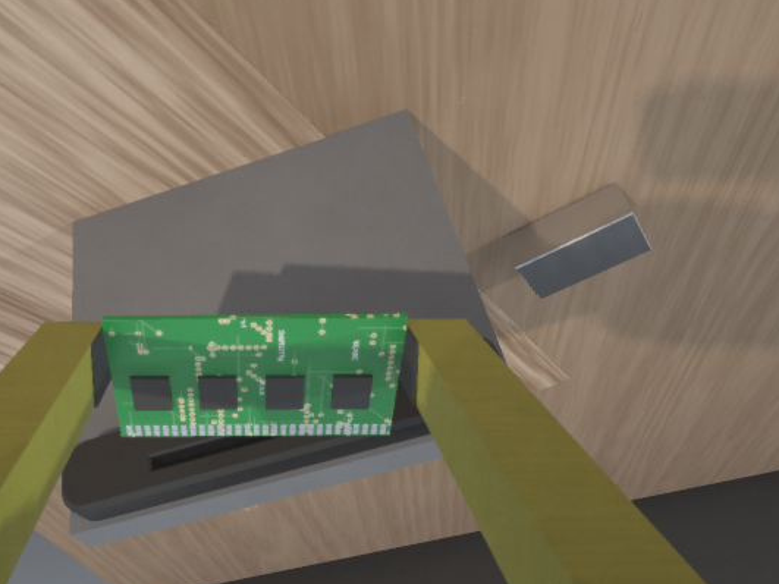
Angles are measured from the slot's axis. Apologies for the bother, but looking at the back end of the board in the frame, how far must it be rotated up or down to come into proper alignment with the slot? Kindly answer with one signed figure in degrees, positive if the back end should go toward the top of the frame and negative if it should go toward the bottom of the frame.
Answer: -17°
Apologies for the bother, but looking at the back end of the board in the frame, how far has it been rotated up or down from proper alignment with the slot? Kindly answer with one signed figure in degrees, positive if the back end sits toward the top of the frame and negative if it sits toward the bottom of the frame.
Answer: +17°
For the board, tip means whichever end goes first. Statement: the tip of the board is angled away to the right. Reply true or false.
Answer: false
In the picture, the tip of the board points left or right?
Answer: left
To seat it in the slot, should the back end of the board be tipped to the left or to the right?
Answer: left
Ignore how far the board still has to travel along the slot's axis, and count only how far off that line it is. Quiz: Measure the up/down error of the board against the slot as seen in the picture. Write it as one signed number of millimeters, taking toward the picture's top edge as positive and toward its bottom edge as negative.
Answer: -5.7 mm
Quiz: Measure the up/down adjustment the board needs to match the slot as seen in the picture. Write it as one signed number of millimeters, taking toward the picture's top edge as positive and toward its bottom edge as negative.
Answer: +5.7 mm
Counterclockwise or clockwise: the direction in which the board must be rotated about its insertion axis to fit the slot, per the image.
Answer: counterclockwise
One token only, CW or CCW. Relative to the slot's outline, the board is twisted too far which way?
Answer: CW
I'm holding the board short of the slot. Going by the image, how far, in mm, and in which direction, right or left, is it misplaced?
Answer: 1.1 mm, right
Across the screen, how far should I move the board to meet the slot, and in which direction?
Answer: 1.1 mm to the left
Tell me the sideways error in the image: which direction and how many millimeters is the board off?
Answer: Right, 1.1 mm
